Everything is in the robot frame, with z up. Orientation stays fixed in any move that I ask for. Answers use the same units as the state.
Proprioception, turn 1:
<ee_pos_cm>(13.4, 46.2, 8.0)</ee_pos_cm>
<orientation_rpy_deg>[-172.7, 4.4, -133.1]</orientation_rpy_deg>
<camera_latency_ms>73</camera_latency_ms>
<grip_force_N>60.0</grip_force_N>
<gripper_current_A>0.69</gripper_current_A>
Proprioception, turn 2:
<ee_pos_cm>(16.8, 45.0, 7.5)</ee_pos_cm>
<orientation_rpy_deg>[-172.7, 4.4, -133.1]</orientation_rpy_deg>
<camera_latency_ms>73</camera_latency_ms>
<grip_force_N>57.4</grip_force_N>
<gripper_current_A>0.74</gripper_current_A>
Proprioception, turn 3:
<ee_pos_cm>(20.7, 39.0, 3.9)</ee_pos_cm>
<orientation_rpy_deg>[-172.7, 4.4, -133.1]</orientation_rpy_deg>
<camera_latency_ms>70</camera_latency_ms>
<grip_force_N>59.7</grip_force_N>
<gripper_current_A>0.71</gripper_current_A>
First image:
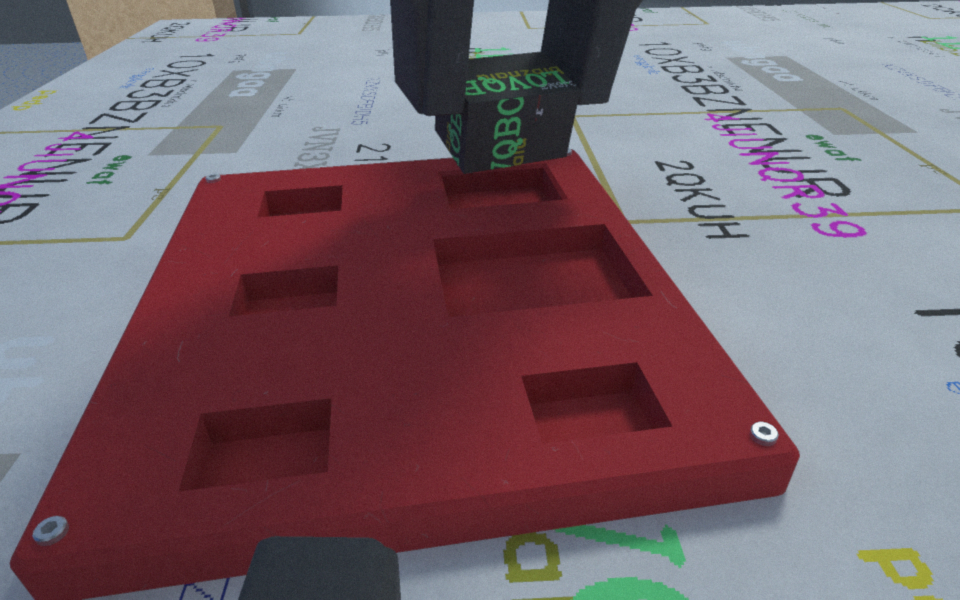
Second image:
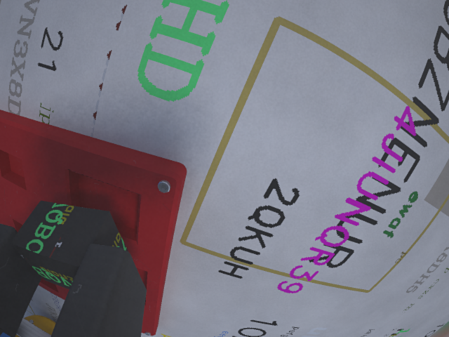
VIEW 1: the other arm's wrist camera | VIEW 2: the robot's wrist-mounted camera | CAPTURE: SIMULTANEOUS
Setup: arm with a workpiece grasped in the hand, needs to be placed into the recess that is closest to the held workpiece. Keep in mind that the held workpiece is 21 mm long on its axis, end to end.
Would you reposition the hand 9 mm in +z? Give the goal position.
(20.7, 39.0, 4.8)

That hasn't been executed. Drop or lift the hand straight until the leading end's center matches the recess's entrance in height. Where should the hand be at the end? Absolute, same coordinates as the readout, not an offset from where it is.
(20.7, 39.0, 2.6)
